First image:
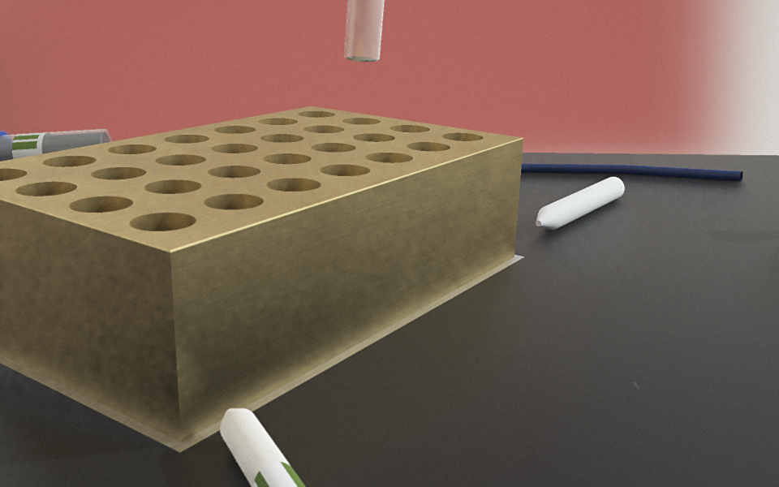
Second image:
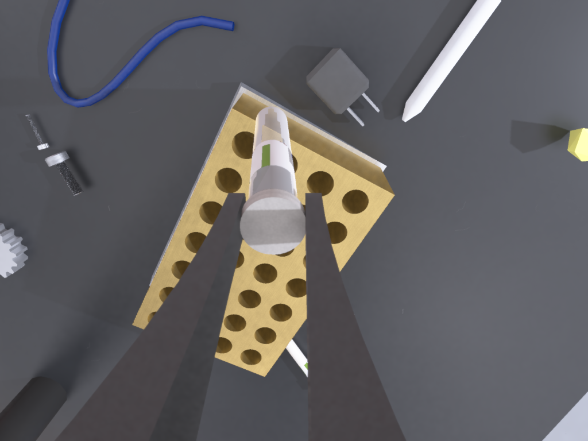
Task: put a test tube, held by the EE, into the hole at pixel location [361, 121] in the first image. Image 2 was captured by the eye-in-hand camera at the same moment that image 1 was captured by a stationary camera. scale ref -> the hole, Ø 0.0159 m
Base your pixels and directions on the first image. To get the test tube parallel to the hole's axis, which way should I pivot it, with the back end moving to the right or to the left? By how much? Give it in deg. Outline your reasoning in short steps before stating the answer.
Leading end at (361, 59)
20 mm back along its center line: (365, 11)
If it were straight, that would be at (362, 11)
The difference has a component of 2.9 px to the right
At about 2.35 px/mm, that's 2.9 / 2.35 = 1.2 mm
Its back end leans asin(1.2 / 20) = 3° that way, so its leading end points to the left
So: left, 3°

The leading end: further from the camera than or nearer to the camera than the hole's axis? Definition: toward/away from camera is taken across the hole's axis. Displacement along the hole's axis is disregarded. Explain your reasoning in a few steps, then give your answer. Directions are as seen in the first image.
The first image: leading end at (361, 59), hole at (361, 121)
The second image: leading end at (271, 121), hole at (283, 165)
Let g be the gap along the axis, d the offset away from the first image's camera, and s the offset to the right in the first image
s ≈ -0.3 mm
In the first image it looks 26.7 mm out along the axis: 0.98 g + 0.18 d = 26.7
In the second image it looks -20.1 mm out along the axis: 0.33 g - 0.91 d - 0.25 s = -20.1
Solving: g = 21.7 mm, d = 30.0 mm
So: further
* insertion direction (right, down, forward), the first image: [-0.03, 0.95, 0.31]
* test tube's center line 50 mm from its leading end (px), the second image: (272, 159)
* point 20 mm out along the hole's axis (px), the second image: (282, 177)
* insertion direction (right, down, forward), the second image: [0.02, -0.45, 0.89]
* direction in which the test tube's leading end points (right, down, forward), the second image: [-0.05, -0.50, 0.86]
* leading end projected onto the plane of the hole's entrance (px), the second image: (274, 112)
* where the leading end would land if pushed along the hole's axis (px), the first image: (360, 109)

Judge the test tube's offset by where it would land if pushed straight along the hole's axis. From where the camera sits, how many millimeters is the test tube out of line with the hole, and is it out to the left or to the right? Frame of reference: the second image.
10.4 mm, to the left

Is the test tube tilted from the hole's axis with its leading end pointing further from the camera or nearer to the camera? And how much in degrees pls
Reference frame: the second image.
nearer, 2°

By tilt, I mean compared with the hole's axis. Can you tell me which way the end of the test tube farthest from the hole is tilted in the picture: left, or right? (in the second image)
Right
